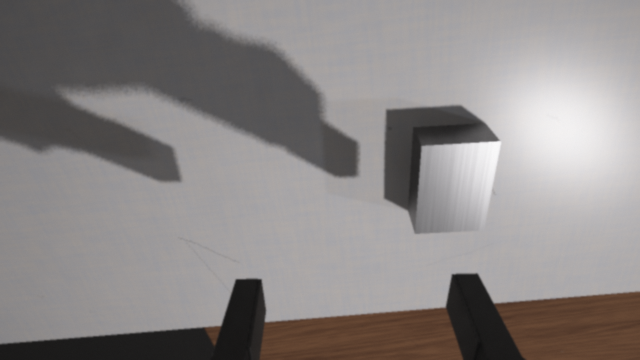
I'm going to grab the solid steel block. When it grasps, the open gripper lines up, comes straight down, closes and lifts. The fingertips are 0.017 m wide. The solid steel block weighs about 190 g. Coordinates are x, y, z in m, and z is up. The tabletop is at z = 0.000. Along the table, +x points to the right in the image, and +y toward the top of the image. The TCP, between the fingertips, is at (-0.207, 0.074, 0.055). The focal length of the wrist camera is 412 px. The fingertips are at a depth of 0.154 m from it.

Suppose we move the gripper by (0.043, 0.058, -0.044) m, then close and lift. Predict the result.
The fingers miss it, and close on air.

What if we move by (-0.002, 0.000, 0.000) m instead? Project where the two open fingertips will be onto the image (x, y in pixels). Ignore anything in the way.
(258, 294) and (442, 290)

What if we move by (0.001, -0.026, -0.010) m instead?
(273, 319) and (434, 316)

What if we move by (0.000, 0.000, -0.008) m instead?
(267, 279) and (444, 275)
